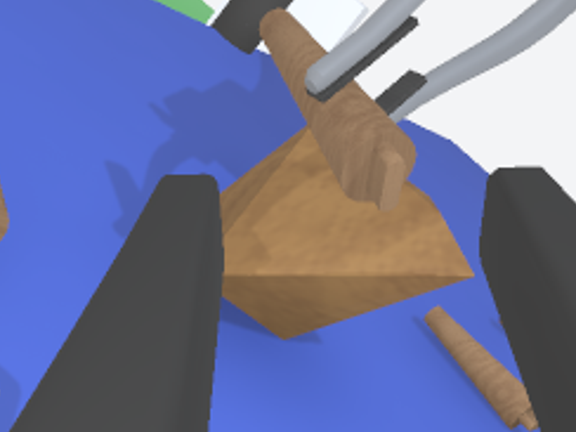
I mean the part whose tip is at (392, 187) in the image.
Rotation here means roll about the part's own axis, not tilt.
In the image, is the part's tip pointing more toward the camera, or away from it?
toward
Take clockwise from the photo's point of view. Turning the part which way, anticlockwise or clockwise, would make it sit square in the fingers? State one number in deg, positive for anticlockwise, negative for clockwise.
18
